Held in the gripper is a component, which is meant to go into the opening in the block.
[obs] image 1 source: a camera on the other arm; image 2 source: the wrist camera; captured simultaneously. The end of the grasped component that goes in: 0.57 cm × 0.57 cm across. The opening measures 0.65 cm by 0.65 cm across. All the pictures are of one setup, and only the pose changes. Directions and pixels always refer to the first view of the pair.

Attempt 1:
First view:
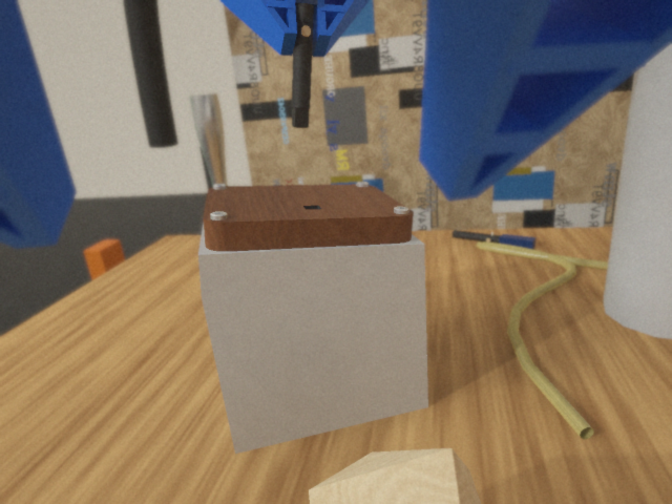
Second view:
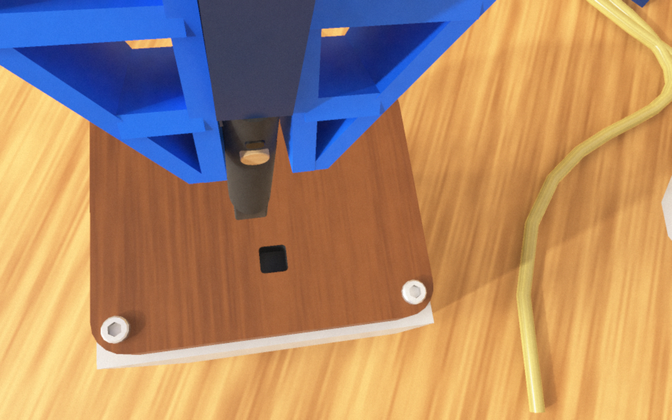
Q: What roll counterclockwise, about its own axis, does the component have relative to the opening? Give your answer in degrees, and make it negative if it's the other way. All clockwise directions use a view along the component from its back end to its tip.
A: 2

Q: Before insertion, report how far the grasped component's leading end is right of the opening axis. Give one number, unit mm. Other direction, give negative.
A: -5

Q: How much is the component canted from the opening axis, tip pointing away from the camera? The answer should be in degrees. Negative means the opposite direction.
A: -1
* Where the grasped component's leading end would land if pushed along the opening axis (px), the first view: (300, 205)
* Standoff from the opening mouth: 30 mm

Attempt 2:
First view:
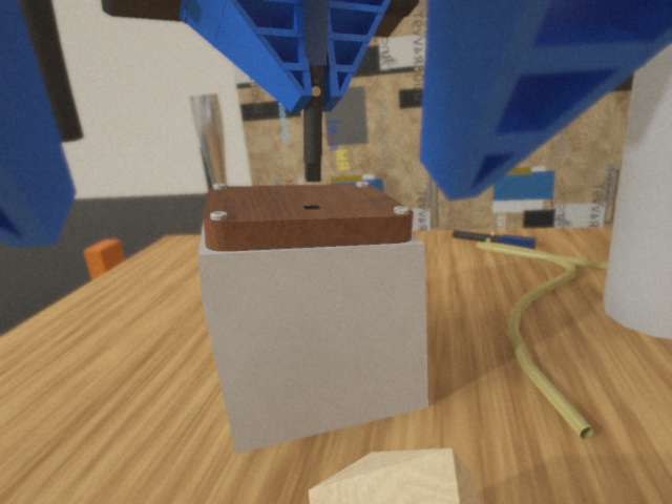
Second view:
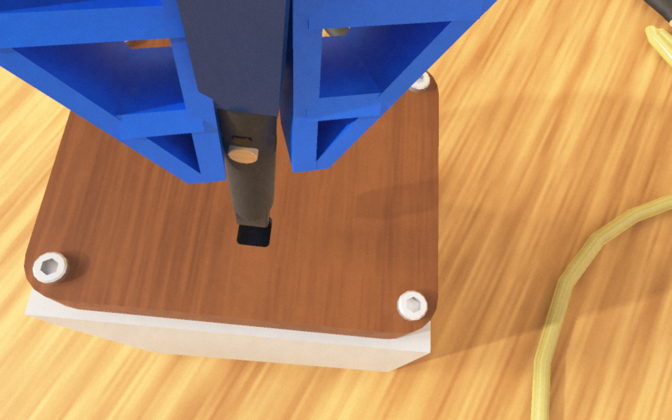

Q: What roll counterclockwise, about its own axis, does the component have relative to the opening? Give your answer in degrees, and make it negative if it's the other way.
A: 0

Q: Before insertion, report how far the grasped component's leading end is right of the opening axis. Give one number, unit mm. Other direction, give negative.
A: 0

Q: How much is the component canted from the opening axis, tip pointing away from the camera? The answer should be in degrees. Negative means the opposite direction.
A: 0
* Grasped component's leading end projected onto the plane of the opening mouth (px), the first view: (312, 207)
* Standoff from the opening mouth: 10 mm

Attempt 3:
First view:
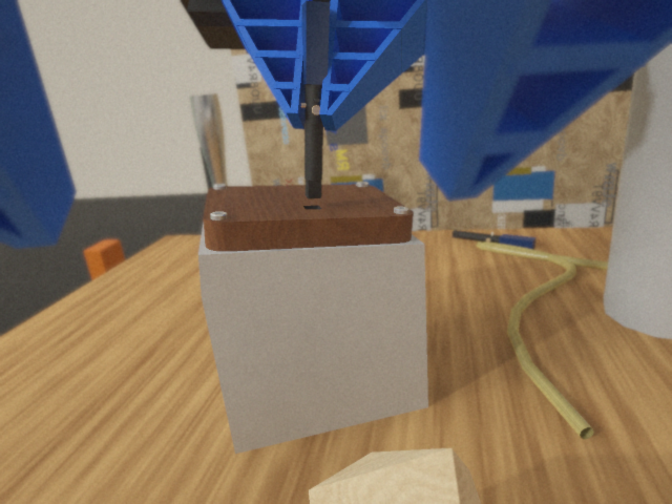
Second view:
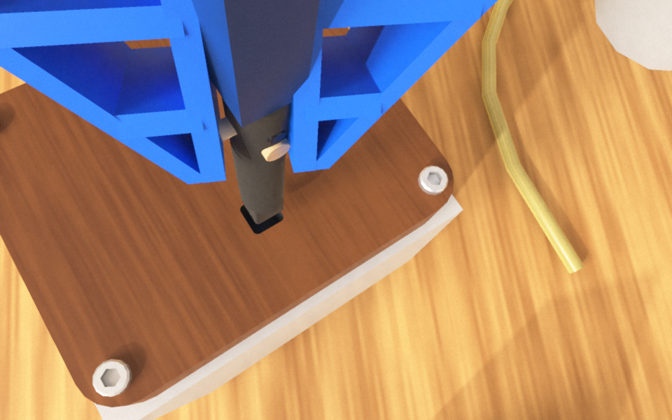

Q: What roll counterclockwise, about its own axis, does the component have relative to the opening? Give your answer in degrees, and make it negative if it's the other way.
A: 0

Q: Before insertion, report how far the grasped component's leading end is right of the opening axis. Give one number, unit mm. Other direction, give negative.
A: 0

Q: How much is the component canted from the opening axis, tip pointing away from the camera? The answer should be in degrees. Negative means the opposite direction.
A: 0
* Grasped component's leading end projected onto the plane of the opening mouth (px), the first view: (313, 207)
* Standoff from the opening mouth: 4 mm

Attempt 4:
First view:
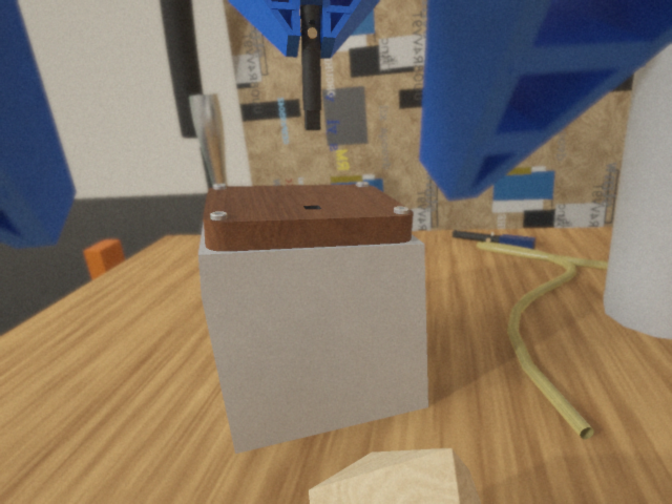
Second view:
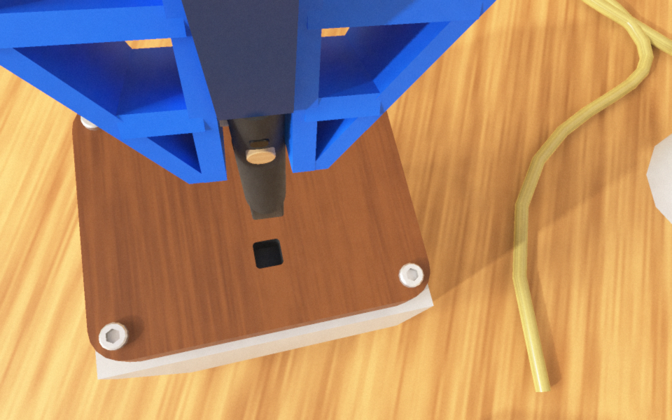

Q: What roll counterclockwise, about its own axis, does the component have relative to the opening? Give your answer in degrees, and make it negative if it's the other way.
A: -3

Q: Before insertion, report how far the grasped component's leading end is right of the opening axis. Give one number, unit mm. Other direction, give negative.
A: 0

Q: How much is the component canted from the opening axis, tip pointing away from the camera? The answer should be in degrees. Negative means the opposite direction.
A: 1
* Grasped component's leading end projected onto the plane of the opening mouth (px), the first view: (311, 206)
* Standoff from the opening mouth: 29 mm

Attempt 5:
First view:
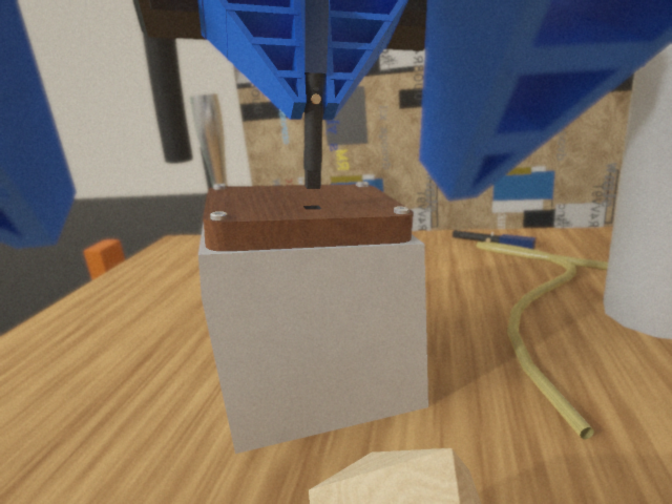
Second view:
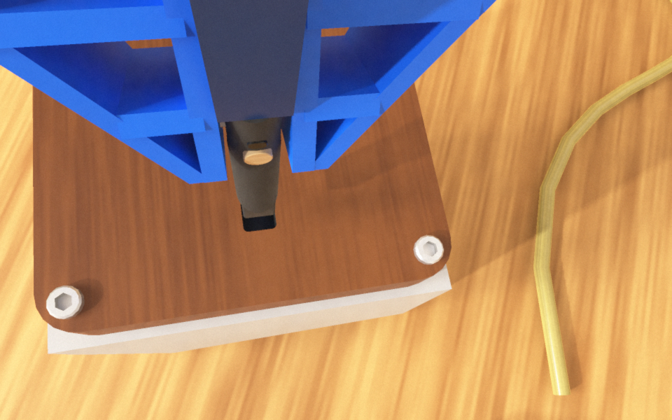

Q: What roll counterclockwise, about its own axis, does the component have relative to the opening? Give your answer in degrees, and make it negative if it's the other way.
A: 0

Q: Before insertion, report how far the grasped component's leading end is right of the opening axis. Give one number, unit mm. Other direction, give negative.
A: 0

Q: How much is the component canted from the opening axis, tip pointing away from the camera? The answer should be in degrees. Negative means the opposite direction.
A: 0
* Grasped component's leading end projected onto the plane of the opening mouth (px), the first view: (312, 207)
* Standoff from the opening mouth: 8 mm

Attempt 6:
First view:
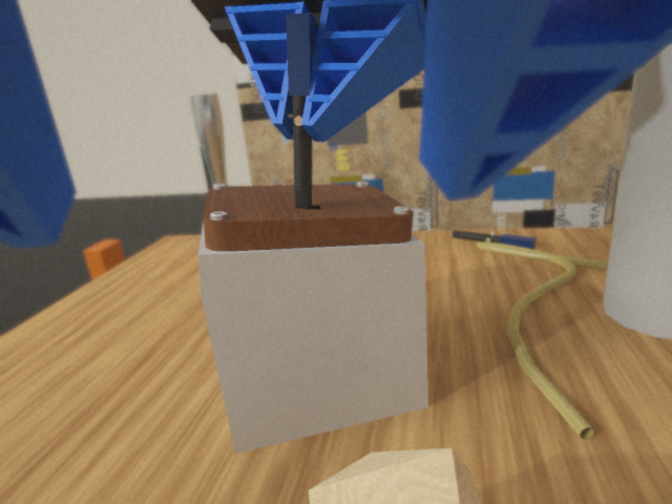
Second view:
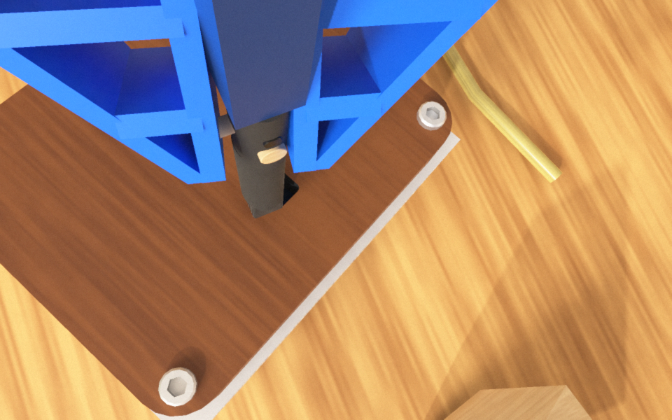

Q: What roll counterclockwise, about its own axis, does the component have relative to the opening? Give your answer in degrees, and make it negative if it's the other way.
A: -24

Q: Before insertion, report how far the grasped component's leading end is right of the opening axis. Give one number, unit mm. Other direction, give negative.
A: -3

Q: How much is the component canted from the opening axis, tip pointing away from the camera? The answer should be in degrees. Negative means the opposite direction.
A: 0
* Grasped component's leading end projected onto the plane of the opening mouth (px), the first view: (303, 207)
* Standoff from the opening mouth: 0 mm
